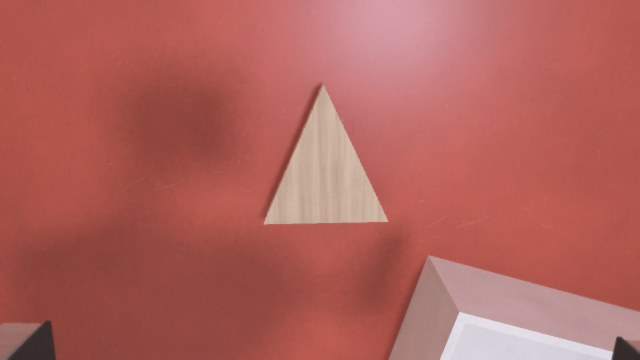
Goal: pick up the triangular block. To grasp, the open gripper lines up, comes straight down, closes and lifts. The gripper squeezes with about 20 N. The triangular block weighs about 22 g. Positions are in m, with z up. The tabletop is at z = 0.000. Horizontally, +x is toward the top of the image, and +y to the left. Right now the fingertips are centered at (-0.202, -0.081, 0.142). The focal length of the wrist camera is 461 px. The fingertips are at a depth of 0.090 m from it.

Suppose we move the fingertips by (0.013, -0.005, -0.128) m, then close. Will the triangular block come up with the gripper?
Yes
